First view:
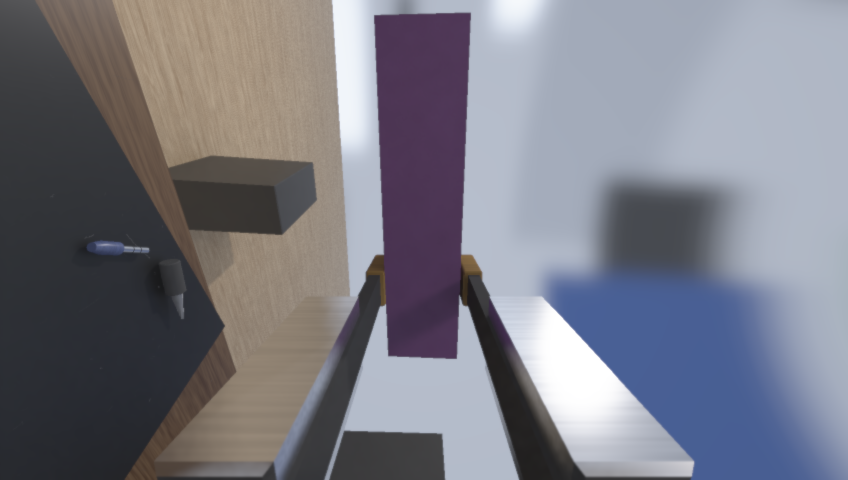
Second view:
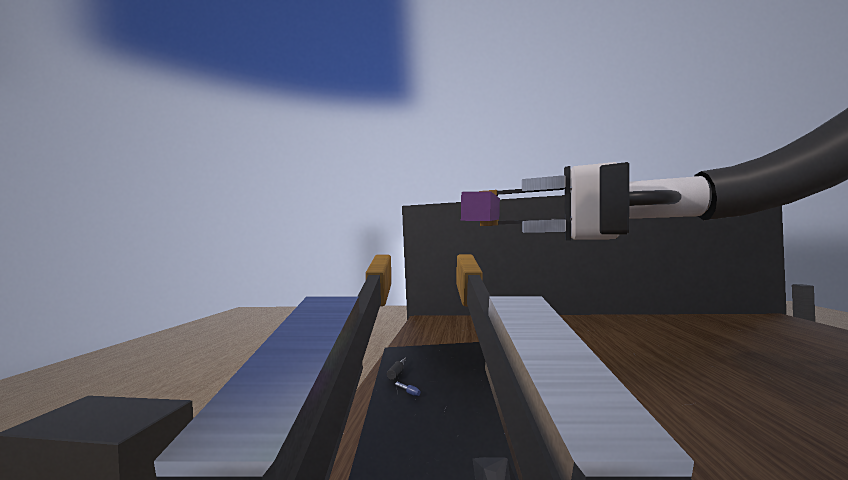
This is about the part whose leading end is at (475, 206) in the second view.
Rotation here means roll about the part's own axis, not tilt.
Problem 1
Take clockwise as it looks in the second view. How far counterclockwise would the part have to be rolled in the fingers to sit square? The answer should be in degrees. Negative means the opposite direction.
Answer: 3
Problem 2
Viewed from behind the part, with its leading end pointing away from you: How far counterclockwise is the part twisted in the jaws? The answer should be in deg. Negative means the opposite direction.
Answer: 3
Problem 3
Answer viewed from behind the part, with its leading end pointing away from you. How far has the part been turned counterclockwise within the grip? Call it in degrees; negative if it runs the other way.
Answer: 3
